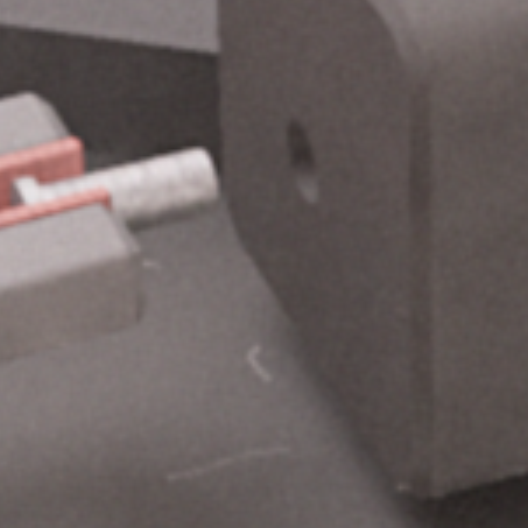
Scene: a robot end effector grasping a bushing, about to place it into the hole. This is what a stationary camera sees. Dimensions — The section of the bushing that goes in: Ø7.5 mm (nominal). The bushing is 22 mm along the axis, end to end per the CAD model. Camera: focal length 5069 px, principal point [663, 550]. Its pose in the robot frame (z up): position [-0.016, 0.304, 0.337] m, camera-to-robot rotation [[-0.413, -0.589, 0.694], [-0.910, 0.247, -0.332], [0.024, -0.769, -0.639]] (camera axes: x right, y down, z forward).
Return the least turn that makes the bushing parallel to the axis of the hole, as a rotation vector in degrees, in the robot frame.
[0, 0, 0]
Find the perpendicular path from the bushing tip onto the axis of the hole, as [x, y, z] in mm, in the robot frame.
[-0.5, 0.0, 0.2]
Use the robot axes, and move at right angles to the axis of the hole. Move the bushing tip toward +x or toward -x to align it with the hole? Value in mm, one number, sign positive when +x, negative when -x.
-0.5
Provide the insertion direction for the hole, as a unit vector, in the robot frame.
[0.00, -1.00, 0.00]
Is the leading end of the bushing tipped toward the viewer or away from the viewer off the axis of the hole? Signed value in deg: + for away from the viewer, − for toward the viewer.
0.0
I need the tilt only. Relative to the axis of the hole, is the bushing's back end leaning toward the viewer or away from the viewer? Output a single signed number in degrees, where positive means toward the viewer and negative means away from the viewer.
0.0
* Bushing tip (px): [206, 181]
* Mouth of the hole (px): [302, 160]
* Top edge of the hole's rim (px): [292, 118]
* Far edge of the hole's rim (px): [290, 163]
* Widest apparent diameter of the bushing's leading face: 66 px
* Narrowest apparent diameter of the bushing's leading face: 17 px
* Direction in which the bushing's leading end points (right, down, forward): [0.91, -0.25, 0.33]
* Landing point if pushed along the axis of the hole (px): [300, 159]
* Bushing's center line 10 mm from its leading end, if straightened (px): [123, 201]
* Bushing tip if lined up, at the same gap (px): [208, 182]
